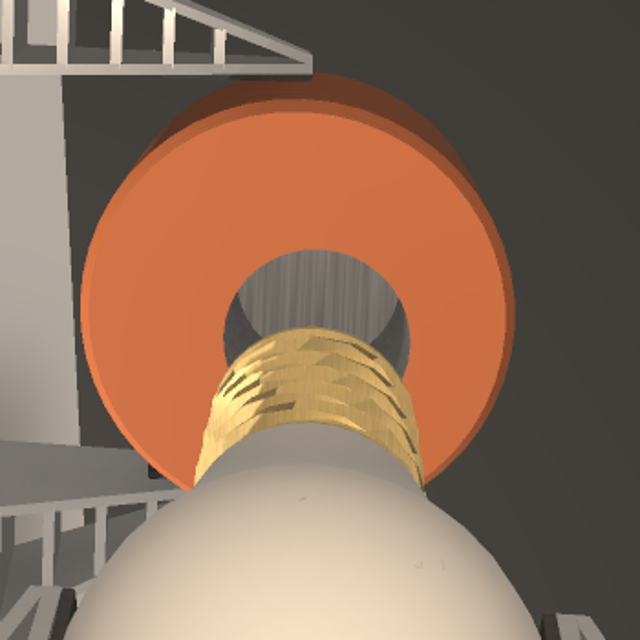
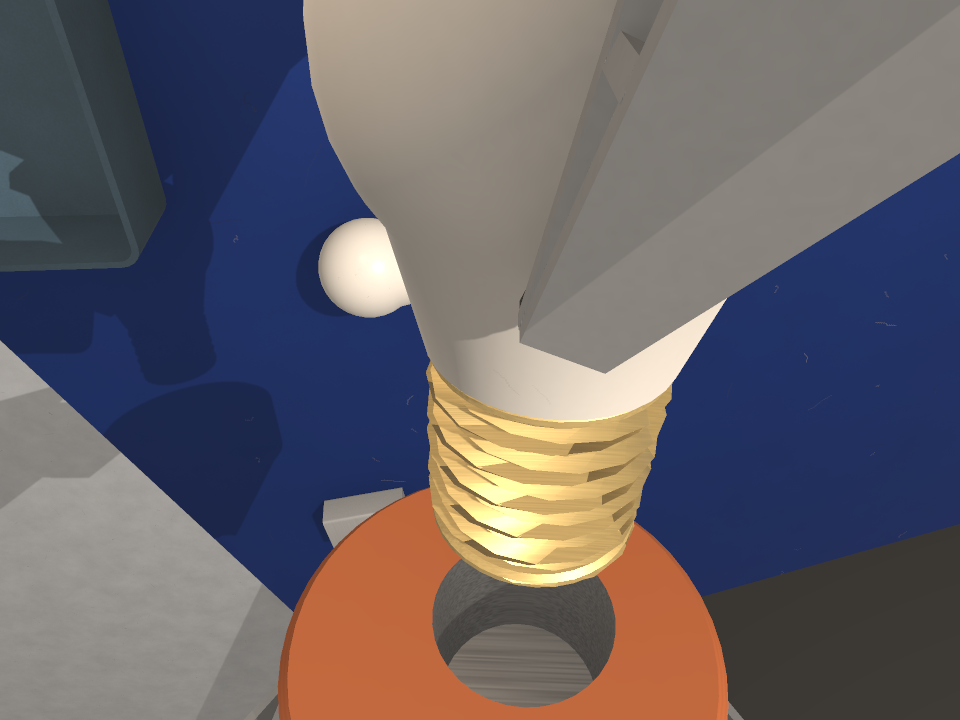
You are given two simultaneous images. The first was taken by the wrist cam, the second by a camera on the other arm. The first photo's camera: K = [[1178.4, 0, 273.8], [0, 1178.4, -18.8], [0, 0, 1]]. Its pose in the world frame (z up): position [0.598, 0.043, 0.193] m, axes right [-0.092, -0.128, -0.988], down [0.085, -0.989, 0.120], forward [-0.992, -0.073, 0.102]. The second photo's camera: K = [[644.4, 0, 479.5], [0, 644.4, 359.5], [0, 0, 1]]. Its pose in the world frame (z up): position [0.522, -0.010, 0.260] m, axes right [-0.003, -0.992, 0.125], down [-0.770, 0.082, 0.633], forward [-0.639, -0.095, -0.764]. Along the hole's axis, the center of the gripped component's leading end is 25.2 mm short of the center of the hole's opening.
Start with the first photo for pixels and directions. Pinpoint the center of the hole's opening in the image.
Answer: [316, 340]
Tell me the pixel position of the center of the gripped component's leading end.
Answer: [312, 419]
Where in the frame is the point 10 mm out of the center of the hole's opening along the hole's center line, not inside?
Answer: [315, 368]
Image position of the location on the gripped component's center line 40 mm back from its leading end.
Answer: [305, 632]
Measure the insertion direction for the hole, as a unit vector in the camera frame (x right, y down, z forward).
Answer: [0.05, -0.08, 1.00]
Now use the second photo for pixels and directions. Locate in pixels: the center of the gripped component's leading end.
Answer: [531, 503]
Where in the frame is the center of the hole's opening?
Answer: [523, 613]
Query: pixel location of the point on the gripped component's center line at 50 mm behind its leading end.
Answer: [580, 86]
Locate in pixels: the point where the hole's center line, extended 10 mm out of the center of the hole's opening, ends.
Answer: [525, 573]
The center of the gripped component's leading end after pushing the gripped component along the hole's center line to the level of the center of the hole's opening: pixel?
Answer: [524, 615]
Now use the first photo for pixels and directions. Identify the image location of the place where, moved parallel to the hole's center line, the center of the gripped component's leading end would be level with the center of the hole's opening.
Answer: [314, 342]
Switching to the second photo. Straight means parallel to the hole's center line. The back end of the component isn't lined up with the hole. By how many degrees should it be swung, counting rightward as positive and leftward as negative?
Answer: -2.1°
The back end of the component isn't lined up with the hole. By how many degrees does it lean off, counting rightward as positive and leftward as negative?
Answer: +2.1°
